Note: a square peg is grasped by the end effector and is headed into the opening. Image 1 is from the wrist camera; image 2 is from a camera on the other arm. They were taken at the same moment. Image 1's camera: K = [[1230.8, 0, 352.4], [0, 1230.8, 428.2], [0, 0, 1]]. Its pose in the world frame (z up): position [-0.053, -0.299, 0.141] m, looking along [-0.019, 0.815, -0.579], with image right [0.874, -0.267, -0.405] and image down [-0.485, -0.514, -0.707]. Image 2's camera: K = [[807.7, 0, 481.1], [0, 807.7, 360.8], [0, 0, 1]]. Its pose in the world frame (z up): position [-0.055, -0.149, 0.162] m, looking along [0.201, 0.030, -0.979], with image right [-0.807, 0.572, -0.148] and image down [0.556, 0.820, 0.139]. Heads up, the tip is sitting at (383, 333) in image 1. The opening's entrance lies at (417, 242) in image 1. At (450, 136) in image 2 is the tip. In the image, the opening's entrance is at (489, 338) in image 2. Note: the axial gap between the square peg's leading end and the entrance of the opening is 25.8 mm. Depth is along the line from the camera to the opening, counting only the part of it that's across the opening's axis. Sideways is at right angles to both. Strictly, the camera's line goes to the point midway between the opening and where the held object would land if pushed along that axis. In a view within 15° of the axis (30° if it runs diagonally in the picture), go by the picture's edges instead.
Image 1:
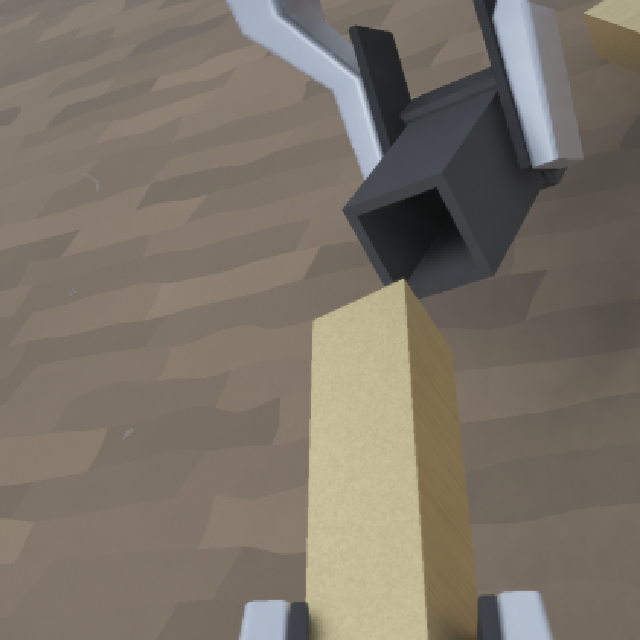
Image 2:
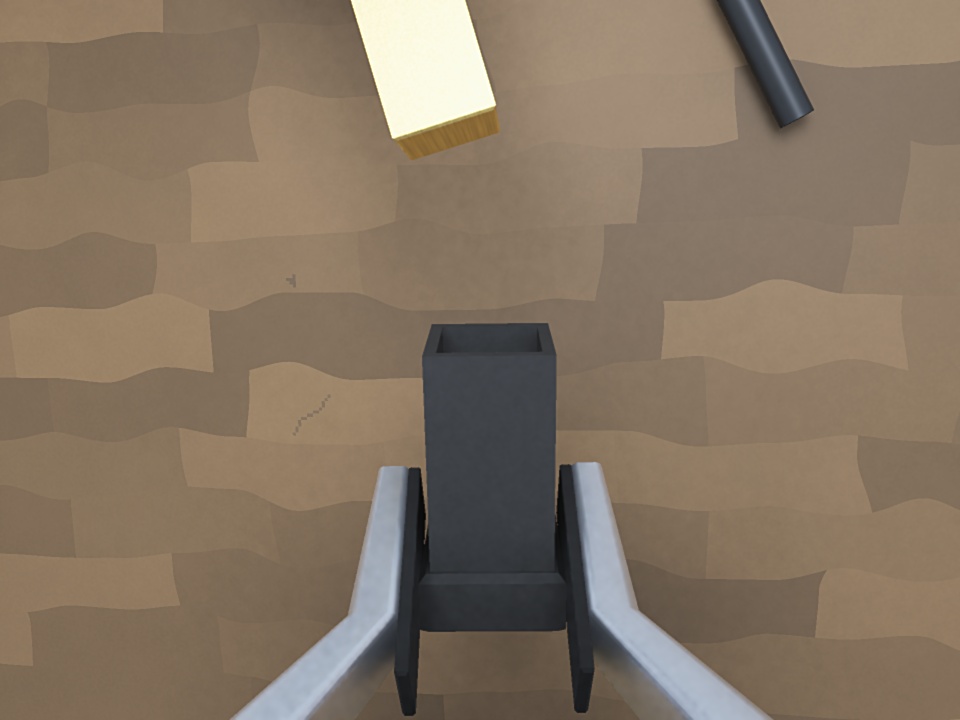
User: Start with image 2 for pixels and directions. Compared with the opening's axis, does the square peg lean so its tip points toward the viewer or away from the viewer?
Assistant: Toward
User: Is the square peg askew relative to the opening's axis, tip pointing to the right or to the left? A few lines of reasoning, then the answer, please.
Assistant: Tip at (450, 136)
10 mm back along its center line: (427, 57)
If it were straight, that would be at (448, 49)
The difference has a component of 22.0 px to the left
At about 8.25 px/mm, that's 22.0 / 8.25 = 2.7 mm
Its back end leans asin(2.7 / 10) = 16° that way, so its tip points to the right
=> Right
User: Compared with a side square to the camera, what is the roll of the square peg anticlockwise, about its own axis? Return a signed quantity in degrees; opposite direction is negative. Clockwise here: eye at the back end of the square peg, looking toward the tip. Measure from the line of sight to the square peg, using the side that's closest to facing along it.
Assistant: -2
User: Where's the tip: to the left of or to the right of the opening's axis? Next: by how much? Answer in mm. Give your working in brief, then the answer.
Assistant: Tip at (450, 136), opening at (489, 338)
Gap along the axis ≈ 25.8 mm
Pushed straight in, it lands at (455, 338)
Its miss has a component of 33.9 px to the left
Scale that way ≈ 7.56 px/mm
Offset = 33.9 / 7.56 = 4.5 mm
=> 4.5 mm left
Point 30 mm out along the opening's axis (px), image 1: (340, 360)
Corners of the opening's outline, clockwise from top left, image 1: (356, 216), (436, 187), (478, 269), (399, 294)
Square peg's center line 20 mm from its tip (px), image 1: (387, 446)
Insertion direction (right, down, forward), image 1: [0.35, -0.59, 0.73]
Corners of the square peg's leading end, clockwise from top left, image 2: (393, 141), (496, 108), (501, 132), (410, 161)
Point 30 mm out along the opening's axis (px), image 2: (486, 99)
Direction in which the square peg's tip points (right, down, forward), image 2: [0.29, 0.96, 0.03]
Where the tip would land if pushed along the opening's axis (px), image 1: (445, 234)
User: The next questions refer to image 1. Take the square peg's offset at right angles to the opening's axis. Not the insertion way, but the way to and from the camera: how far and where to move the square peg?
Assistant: 3.6 mm farther from the camera
